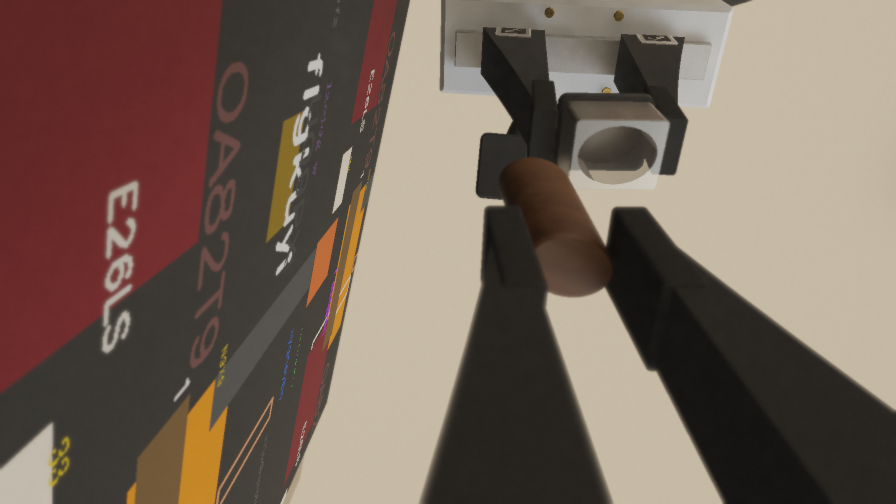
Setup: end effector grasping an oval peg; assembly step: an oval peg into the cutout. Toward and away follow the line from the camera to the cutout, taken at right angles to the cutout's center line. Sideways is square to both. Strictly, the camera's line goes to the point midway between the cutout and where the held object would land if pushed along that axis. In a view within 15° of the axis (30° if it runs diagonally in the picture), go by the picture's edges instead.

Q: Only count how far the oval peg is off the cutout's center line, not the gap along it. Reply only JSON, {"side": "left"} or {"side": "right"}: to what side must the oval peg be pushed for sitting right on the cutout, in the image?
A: {"side": "right"}
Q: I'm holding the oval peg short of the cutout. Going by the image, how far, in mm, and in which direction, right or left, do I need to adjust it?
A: 25.5 mm, right
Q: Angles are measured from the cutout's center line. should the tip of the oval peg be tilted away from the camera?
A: yes
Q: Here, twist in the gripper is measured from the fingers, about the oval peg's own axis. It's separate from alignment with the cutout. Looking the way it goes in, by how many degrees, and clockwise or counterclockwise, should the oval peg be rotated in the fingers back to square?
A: It should be rotated 30° counterclockwise back to square.
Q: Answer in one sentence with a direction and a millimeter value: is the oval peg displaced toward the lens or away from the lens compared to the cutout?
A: It is displaced 19.1 mm toward the lens.
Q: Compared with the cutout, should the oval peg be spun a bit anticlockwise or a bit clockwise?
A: anticlockwise
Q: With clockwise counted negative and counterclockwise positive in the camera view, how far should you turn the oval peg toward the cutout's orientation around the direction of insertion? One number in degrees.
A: +30°
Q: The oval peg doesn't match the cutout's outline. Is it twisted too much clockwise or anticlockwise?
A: clockwise
